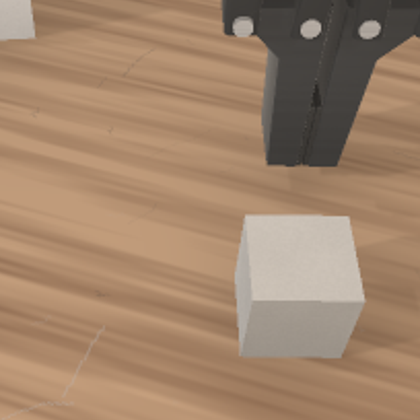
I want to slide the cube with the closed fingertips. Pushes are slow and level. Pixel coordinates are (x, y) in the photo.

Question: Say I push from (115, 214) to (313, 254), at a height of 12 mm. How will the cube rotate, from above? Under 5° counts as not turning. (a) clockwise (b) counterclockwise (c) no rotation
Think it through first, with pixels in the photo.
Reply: In the photo, it goes mostly right.
The center of mass is at (293, 287).
The push's line passes above the center of mass.
Pushing right, above the center of mass, turns it clockwise.
Answer: a
